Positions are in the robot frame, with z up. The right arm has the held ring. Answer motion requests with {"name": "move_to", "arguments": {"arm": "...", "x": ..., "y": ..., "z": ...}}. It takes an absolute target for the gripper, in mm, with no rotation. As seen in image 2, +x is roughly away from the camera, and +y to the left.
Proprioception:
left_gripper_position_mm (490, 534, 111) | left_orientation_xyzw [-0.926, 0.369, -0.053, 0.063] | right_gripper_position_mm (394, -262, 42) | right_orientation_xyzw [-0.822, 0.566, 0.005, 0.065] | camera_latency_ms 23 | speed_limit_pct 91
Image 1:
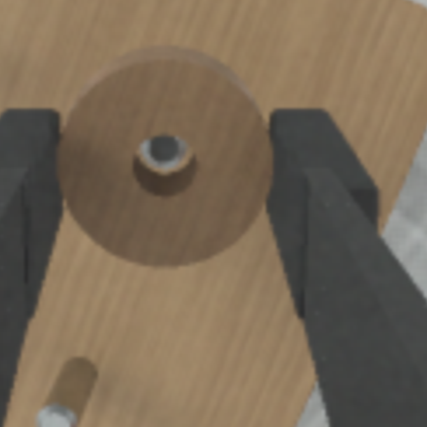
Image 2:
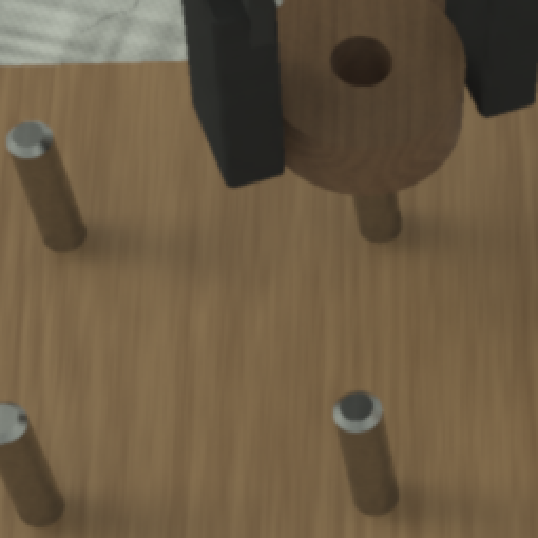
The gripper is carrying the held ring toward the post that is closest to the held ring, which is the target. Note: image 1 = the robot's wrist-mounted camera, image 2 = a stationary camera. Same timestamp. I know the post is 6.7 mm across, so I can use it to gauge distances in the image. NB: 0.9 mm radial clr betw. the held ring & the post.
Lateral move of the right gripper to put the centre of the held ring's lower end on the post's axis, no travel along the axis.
{"name": "move_to", "arguments": {"arm": "right", "x": 393, "y": -262, "z": 42}}
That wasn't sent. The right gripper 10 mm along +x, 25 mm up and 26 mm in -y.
{"name": "move_to", "arguments": {"arm": "right", "x": 404, "y": -288, "z": 67}}
